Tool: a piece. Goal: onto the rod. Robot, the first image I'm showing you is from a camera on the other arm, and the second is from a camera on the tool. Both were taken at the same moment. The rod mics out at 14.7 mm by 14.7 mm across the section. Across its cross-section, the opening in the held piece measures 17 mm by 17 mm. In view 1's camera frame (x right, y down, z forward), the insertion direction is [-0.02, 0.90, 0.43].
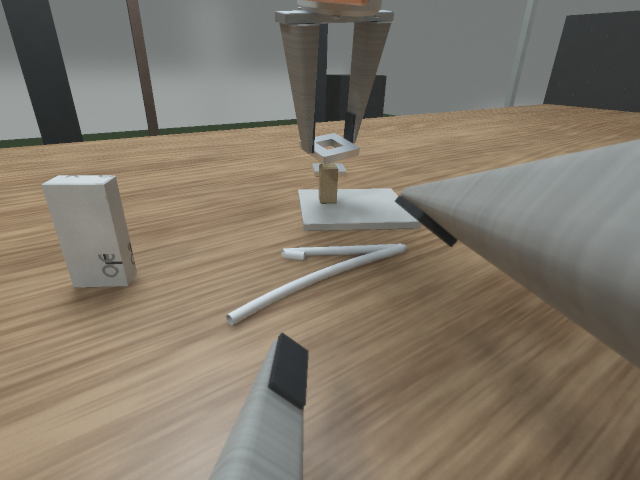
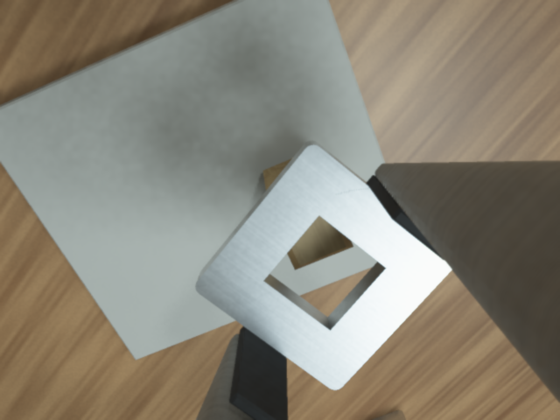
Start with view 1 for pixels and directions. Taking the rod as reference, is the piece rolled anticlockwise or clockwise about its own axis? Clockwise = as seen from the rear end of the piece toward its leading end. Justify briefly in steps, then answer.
Across its leading end, its midline runs from (310, 155) to (346, 147)
Matched to the rod, that would run from (306, 151) to (350, 151)
So it's rolled about 29° anticlockwise
=> anticlockwise

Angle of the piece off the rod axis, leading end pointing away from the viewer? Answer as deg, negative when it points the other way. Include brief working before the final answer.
If it were straight, the piece would be seen about 78° from end-on
It's seen about 66° from end-on
Its rear end leans 78 - 66 = 12° toward the viewer, so its leading end points away from the viewer
=> 12

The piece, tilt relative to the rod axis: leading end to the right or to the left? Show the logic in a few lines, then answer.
Leading end at (328, 151)
10 mm back along its center line: (329, 139)
If it were straight, that would be at (329, 139)
The difference has a component of 0.4 px to the right
At about 1.21 px/mm, that's 0.4 / 1.21 = 0.3 mm
Its rear end leans asin(0.3 / 10) = 2° that way, so its leading end points to the left
=> left
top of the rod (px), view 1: (328, 165)
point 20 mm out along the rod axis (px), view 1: (329, 141)
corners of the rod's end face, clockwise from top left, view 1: (321, 163), (334, 163), (336, 166), (322, 166)
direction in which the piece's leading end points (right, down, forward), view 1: [-0.05, 0.80, 0.60]
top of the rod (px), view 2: (314, 236)
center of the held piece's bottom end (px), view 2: (322, 263)
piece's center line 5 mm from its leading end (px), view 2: (324, 272)
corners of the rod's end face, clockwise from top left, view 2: (280, 225), (329, 205), (346, 247), (299, 265)
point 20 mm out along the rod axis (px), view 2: (328, 285)
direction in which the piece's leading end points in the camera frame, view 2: [0.00, -0.25, 0.97]
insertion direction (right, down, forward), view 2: [-0.09, -0.42, 0.90]
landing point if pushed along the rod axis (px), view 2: (314, 236)
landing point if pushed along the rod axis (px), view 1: (328, 165)
